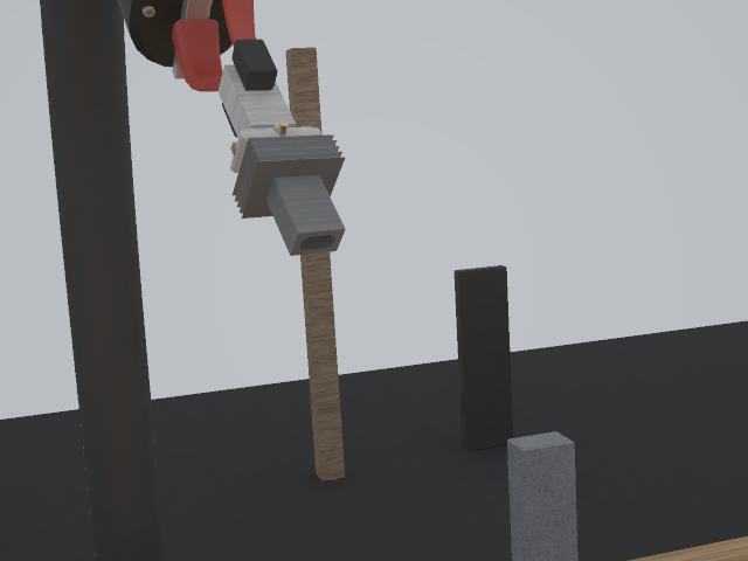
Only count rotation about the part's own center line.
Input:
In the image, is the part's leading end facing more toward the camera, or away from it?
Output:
toward
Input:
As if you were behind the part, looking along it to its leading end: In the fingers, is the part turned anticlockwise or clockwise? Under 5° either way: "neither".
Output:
neither
